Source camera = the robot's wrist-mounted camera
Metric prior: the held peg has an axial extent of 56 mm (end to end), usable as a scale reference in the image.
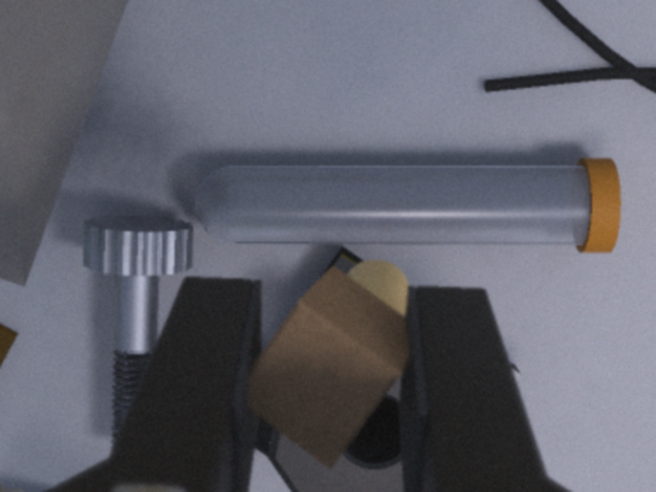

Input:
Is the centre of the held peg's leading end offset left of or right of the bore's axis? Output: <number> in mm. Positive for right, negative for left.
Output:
-1.3

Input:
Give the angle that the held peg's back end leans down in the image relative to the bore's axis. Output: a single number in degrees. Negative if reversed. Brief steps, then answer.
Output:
Tip at (375, 293)
50 mm back along its center line: (323, 372)
If it were straight, that would be at (388, 381)
The difference has a component of 7.0 px up in the image
At about 8.27 px/mm, that's 7.0 / 8.27 = 0.8 mm
Its back end leans asin(0.8 / 50) = 1° that way, so its tip points down in the image
Final answer: -1

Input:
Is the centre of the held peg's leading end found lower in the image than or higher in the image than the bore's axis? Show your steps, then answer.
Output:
Tip at (375, 293), bore at (374, 431)
Gap along the axis ≈ 37.5 mm
Pushed straight in, it lands at (370, 254)
Its miss has a component of 177.0 px up in the image
Scale that way ≈ 4.89 px/mm
Offset = 177.0 / 4.89 = 36.2 mm
Final answer: higher

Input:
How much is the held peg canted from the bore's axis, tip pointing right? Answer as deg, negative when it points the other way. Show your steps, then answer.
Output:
Tip at (375, 293)
50 mm back along its center line: (323, 372)
If it were straight, that would be at (388, 381)
The difference has a component of 65.2 px left
At about 8.55 px/mm, that's 65.2 / 8.55 = 7.6 mm
Its back end leans asin(7.6 / 50) = 9° that way, so its tip points right
Final answer: 9

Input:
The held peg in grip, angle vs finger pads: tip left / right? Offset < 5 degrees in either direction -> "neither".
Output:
right
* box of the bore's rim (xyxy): [339, 396, 410, 465]
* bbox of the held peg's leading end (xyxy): [341, 259, 410, 327]
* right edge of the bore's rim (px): (410, 431)
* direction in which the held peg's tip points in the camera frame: [0.18, -0.14, 0.97]
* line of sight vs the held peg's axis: 13 degrees
